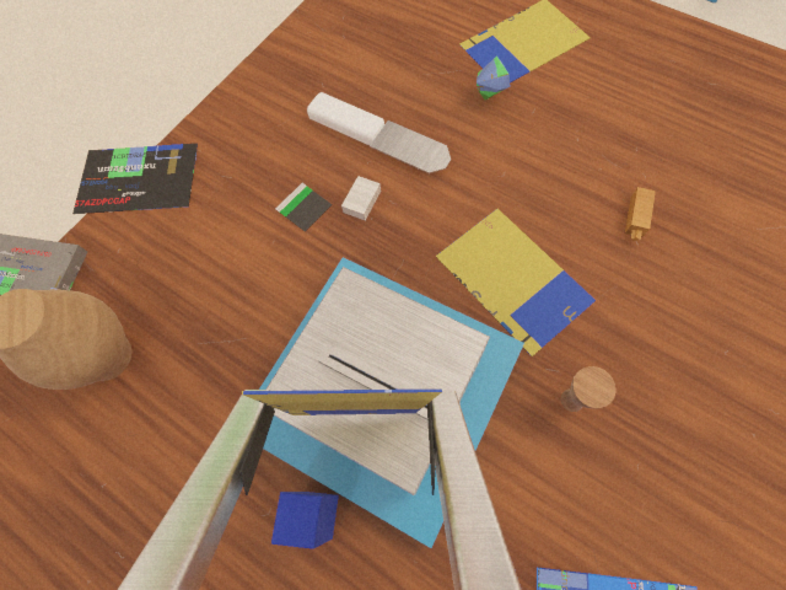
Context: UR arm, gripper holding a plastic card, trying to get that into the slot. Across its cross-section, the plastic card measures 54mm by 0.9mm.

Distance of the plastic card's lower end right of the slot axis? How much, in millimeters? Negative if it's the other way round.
-10.0

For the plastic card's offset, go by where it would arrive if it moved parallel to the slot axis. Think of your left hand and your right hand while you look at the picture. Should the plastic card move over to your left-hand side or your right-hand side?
It should move over to the right-hand side.

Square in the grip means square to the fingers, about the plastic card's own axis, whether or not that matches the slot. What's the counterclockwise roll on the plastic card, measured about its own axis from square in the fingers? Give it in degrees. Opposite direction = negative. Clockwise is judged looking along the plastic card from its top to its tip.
1.1

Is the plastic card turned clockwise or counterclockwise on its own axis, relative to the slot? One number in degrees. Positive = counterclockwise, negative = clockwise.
29.0

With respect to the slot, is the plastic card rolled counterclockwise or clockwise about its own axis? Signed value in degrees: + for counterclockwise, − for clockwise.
29.0

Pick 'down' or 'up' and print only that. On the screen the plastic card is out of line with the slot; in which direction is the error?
down

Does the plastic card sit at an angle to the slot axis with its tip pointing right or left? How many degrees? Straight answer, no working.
6.2° left

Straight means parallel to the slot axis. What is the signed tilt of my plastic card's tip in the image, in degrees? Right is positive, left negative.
-6.2°

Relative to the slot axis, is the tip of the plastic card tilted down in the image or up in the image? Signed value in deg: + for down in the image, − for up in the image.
-4.2

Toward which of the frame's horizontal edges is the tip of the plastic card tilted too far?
Toward the top edge
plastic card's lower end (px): (354, 413)
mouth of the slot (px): (378, 381)
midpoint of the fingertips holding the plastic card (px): (350, 401)
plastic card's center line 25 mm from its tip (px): (352, 409)
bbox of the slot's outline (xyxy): [330, 355, 430, 409]
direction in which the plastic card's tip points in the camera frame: [-0.07, 0.31, 0.95]
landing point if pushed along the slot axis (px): (356, 415)
